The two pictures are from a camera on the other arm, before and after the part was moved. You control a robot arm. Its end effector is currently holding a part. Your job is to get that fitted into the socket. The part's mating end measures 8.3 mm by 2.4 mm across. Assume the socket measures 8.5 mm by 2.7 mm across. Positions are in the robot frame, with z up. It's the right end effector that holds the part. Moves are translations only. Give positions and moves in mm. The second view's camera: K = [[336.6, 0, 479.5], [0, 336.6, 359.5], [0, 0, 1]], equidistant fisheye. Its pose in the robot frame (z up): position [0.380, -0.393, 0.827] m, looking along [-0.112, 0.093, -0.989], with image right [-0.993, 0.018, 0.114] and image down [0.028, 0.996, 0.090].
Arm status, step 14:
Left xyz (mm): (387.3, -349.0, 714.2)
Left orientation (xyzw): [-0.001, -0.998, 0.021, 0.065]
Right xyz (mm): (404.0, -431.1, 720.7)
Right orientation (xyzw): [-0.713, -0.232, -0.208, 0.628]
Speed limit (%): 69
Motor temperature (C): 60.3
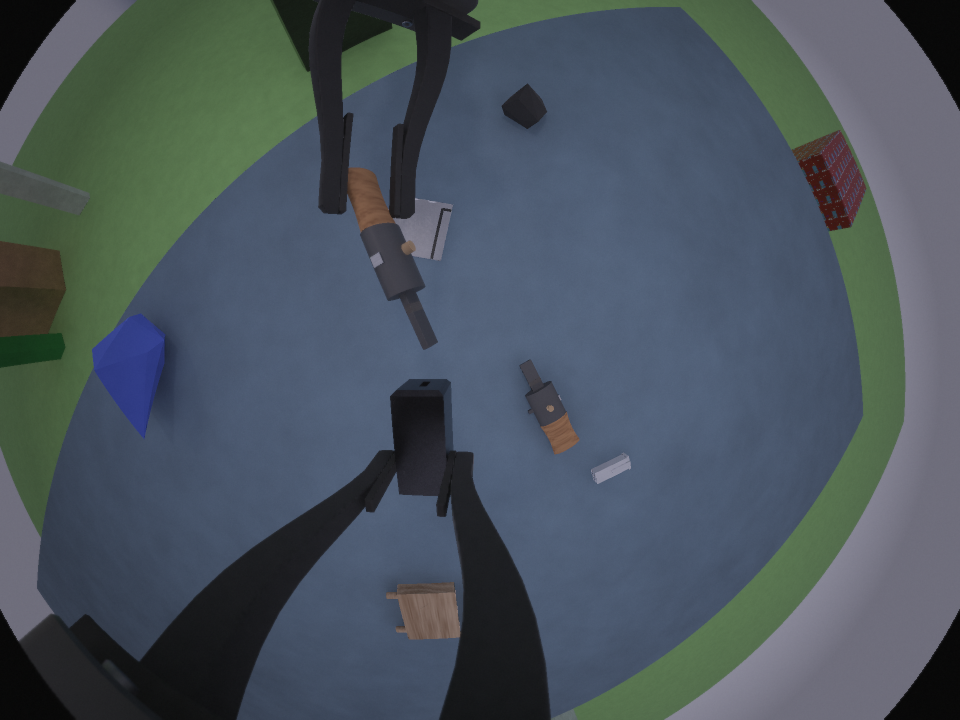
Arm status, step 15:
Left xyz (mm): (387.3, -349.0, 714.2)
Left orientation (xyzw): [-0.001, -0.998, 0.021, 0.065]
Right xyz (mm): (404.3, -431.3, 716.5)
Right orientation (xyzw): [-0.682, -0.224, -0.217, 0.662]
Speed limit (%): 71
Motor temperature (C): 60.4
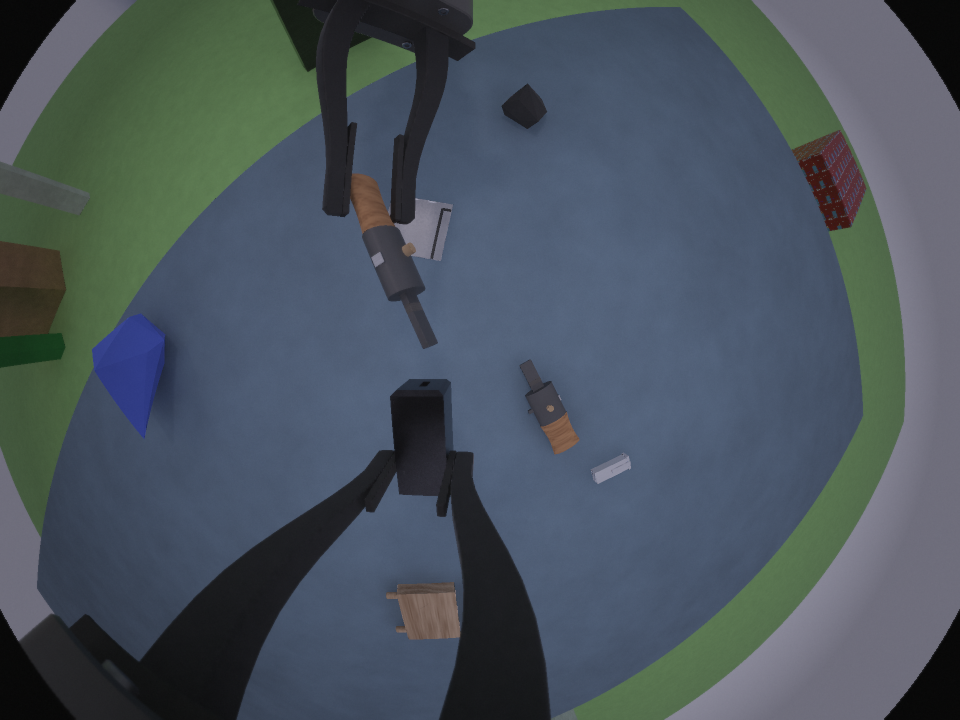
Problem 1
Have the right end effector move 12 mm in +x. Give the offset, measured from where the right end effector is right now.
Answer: (12.0, 0.0, 0.0)

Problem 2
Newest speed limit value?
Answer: 71%
